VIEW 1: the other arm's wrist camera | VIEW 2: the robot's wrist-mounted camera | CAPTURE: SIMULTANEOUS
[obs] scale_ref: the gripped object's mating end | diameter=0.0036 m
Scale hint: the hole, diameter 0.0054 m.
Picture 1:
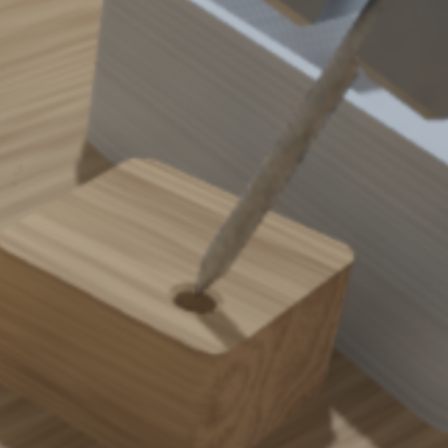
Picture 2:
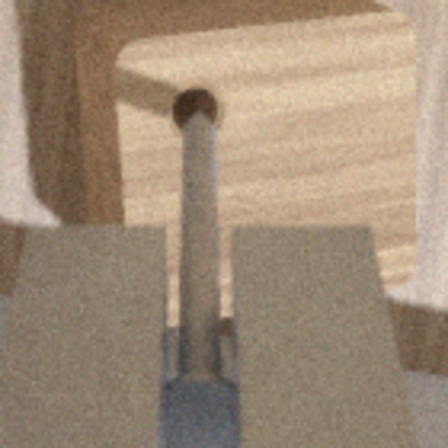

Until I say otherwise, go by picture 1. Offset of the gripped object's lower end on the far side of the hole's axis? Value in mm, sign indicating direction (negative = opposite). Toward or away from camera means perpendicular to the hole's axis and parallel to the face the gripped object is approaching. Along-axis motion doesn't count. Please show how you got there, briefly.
Picture 1: tip at (194, 295), hole at (195, 298)
Picture 2: tip at (199, 112), hole at (197, 112)
Let g be the gap along the axis, d the offset away from picture 1's camera, and s the offset to the right in picture 1
s ≈ -0.2 mm
In picture 1 it looks 0.3 mm out along the axis: 0.83 g + 0.55 d = 0.3
In picture 2 it looks 0.2 mm out along the axis: 0.37 g + 0.89 d - 0.25 s = 0.2
Solving: g = 0.3 mm, d = 0.0 mm
Final answer: 0.0

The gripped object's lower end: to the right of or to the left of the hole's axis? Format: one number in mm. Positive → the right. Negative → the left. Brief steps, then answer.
Tip at (194, 295), hole at (195, 298)
Gap along the axis ≈ 0.2 mm
Pushed straight in, it lands at (194, 297)
Its miss has a component of 1.5 px to the left
Scale that way ≈ 8.23 px/mm
Offset = 1.5 / 8.23 = 0.2 mm
Final answer: -0.2

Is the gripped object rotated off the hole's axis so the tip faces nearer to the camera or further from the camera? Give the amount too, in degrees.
0 deg
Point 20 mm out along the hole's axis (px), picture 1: (219, 160)
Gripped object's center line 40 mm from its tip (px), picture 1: (363, 38)
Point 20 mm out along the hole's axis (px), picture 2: (253, 161)
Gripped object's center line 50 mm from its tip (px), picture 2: (199, 366)
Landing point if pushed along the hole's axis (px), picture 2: (198, 112)
